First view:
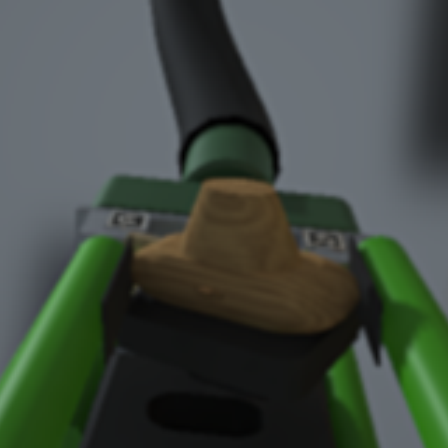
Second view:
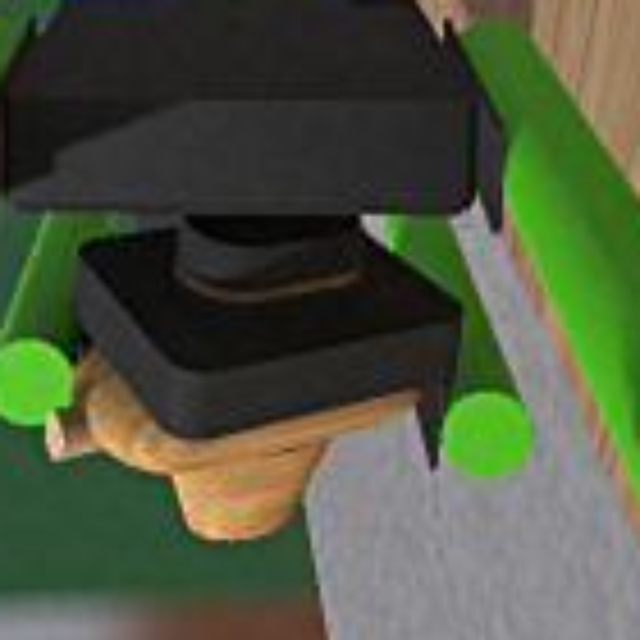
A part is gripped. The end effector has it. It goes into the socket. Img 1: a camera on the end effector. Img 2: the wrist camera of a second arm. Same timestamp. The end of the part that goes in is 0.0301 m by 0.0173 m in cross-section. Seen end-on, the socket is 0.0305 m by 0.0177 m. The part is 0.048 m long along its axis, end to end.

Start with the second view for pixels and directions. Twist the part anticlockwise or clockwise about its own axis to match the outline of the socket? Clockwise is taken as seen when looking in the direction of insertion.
Anticlockwise
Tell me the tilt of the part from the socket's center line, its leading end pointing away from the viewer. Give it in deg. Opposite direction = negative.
-1
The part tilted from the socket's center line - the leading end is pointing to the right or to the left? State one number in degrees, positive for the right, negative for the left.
6
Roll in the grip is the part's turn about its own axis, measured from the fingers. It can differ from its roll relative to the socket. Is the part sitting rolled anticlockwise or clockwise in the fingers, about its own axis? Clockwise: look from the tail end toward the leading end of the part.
Clockwise
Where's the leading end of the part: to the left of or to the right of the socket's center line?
Right
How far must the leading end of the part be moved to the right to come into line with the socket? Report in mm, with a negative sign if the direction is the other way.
-7.4
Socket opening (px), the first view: (205, 413)
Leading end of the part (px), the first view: (239, 374)
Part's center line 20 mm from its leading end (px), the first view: (239, 298)
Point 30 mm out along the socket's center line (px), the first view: (217, 301)
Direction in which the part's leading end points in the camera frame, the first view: [0.01, 0.98, 0.21]
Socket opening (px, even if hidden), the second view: (226, 142)
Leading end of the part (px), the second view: (274, 216)
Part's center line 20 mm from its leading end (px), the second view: (260, 341)
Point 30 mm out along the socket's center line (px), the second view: (226, 332)
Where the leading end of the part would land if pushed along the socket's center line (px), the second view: (275, 144)
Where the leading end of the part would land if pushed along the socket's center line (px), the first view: (235, 415)
